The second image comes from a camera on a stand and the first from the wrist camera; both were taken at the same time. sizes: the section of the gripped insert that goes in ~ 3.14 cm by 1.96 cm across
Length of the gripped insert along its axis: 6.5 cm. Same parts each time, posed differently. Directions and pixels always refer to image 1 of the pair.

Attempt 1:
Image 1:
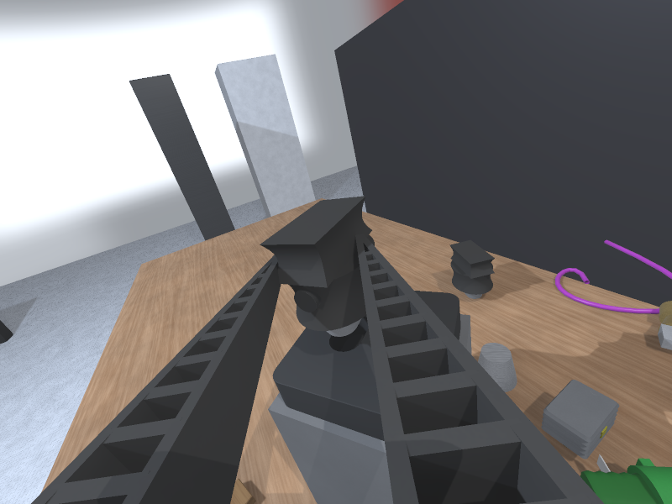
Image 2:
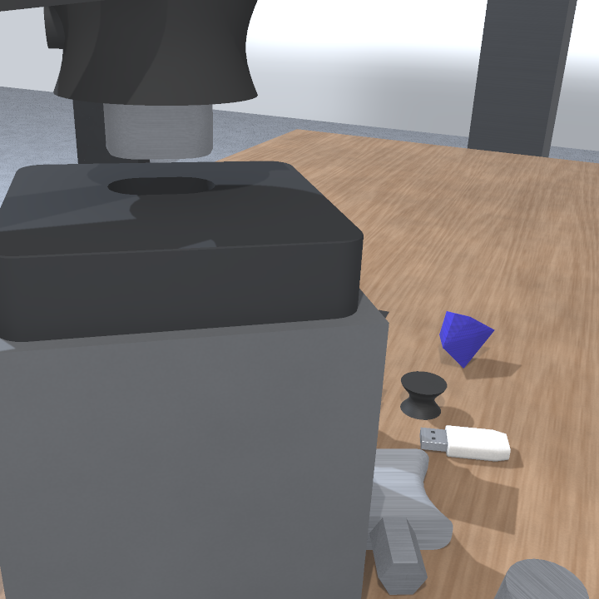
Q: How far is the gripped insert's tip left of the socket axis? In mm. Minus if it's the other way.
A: 0
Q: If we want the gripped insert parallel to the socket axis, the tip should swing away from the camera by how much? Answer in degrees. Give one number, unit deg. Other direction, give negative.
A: 0
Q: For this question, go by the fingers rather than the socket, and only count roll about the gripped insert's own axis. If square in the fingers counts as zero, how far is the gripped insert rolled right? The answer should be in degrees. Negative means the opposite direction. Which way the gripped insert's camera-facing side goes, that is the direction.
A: -26

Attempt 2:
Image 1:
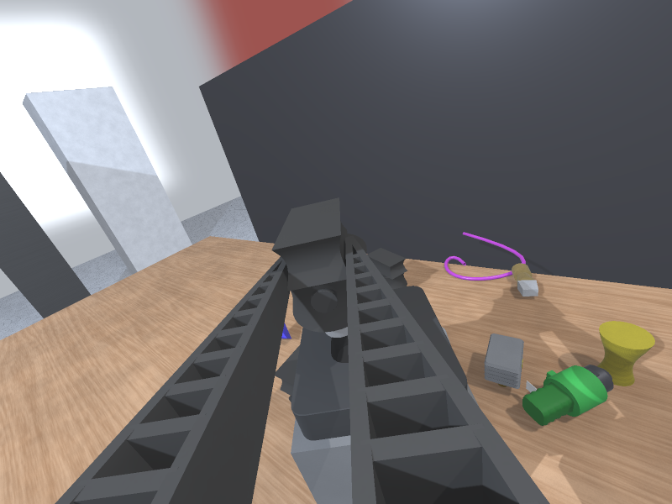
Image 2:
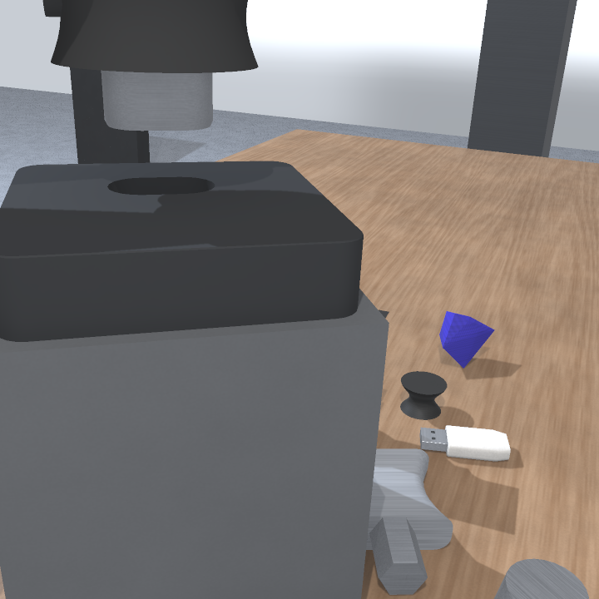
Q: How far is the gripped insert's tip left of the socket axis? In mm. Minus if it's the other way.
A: 0
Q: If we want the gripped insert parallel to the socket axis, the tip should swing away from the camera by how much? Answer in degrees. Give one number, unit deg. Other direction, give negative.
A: 0
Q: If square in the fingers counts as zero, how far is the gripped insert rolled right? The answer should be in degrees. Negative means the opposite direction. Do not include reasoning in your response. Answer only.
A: 0

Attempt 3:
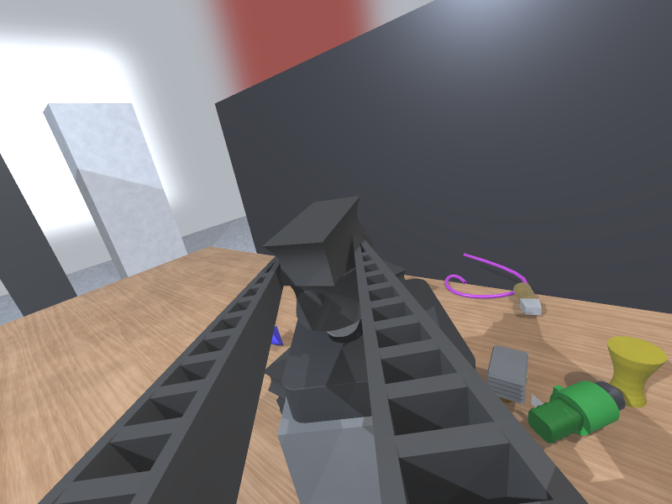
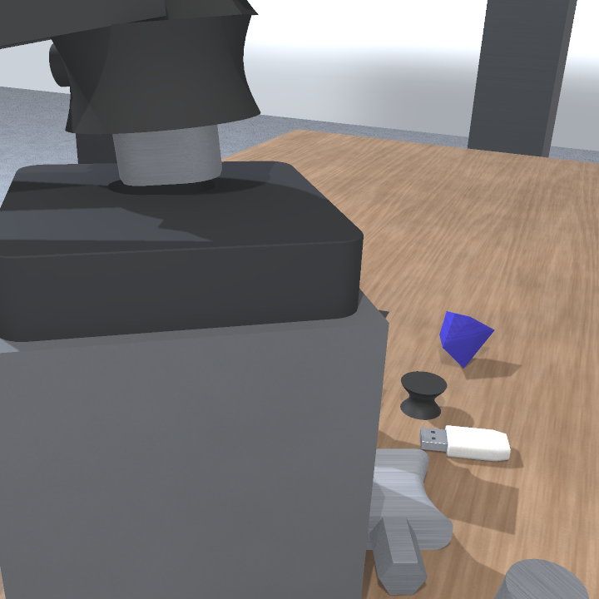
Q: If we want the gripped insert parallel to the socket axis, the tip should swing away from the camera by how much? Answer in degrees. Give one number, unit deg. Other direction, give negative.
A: -6
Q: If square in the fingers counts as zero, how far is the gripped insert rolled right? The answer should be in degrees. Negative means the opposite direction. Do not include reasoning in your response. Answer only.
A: -20

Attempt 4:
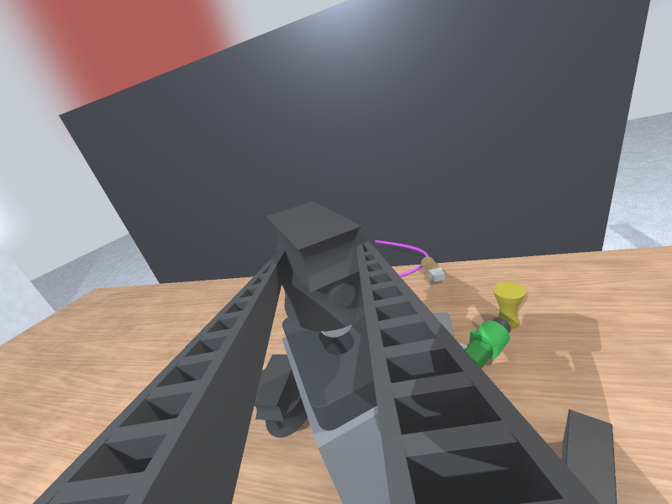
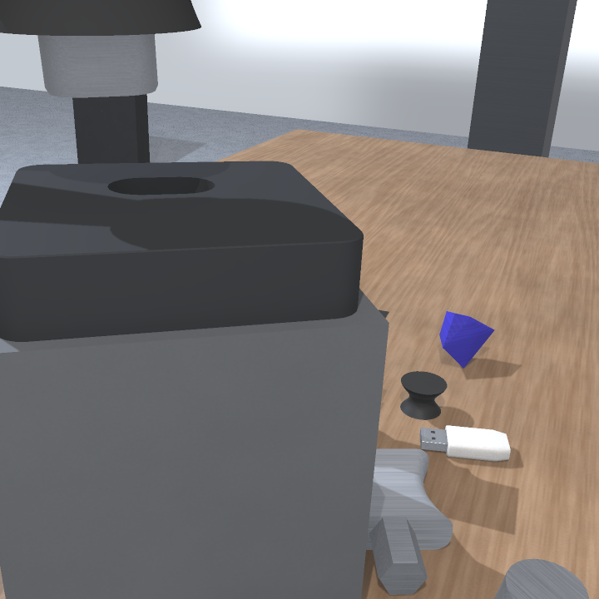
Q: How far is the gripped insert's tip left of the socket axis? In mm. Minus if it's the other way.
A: -1
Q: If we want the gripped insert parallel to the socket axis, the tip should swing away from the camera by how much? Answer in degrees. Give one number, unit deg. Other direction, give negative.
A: -2
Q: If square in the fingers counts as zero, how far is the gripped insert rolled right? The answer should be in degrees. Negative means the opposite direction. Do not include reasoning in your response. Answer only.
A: 26

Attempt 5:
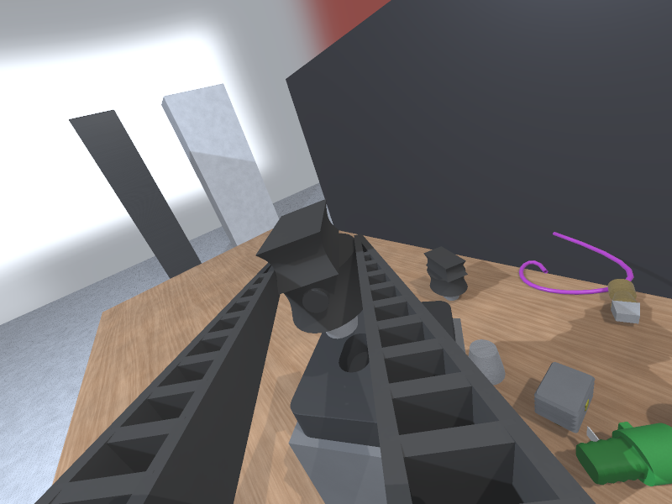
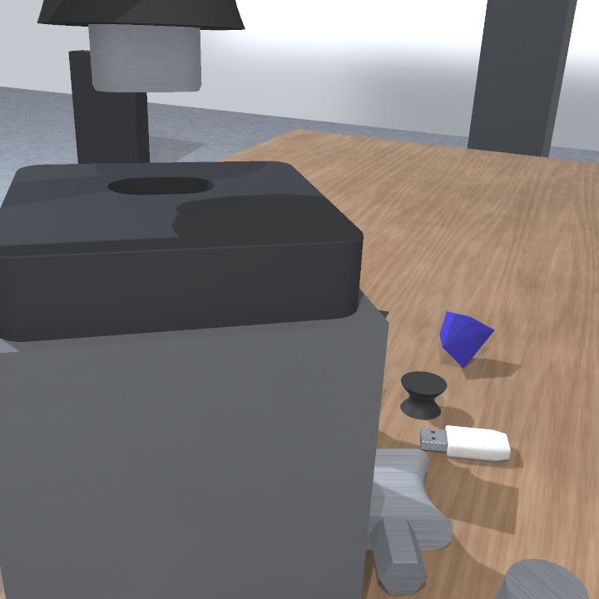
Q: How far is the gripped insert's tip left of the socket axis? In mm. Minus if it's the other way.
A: 2
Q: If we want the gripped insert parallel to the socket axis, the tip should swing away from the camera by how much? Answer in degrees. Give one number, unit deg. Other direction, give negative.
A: 2
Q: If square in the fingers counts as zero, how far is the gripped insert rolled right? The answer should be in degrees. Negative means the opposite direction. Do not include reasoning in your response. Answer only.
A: 0
